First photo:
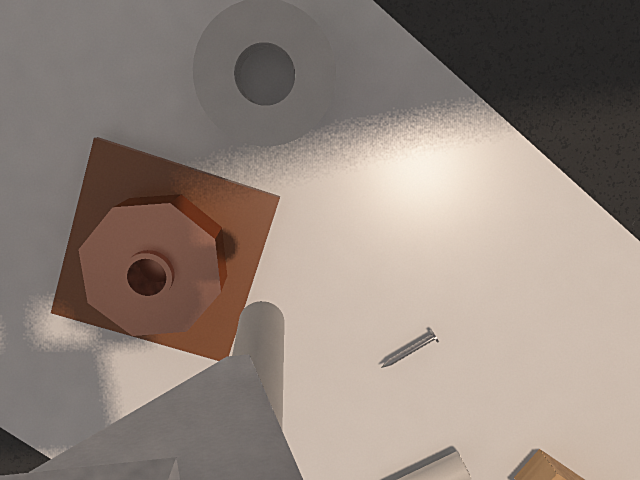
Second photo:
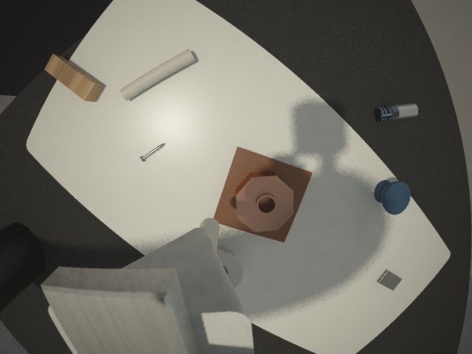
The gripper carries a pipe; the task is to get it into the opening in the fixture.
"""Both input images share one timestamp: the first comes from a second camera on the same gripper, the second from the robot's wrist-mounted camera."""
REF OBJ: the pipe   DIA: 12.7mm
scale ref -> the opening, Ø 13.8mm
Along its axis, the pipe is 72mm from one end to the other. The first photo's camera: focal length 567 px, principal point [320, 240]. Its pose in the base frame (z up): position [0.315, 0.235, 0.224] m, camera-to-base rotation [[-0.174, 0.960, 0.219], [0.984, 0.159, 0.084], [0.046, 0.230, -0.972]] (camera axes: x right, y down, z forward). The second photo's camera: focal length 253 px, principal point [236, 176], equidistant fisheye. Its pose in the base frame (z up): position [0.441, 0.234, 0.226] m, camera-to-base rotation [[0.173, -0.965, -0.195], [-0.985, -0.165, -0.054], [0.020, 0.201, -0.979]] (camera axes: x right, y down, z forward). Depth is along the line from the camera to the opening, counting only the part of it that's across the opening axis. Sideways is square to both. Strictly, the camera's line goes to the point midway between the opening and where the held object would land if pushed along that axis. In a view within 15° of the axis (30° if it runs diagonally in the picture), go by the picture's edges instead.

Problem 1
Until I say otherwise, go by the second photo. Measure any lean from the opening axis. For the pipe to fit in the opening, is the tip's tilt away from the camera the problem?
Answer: Yes
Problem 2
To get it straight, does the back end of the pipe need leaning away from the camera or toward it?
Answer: Away from the camera
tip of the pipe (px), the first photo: [261, 322]
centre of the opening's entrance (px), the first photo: [146, 277]
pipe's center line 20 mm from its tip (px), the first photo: [258, 357]
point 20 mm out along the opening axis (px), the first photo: [130, 295]
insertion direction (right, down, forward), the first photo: [-0.05, -0.23, 0.97]
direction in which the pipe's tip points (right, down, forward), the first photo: [-0.05, -0.30, 0.95]
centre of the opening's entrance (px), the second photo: [266, 205]
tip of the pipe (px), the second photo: [209, 227]
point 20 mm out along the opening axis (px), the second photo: [270, 213]
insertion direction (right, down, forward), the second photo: [-0.02, -0.20, 0.98]
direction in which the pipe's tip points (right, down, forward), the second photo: [-0.01, -0.13, 0.99]
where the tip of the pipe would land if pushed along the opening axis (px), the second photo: [214, 205]
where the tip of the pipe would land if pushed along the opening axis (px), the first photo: [268, 275]
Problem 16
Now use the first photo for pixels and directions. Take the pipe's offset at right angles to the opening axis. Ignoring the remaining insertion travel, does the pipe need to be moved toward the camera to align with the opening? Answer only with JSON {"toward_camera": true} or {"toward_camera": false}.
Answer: {"toward_camera": false}
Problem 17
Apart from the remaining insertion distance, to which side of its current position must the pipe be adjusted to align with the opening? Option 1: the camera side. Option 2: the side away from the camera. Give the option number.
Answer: 2
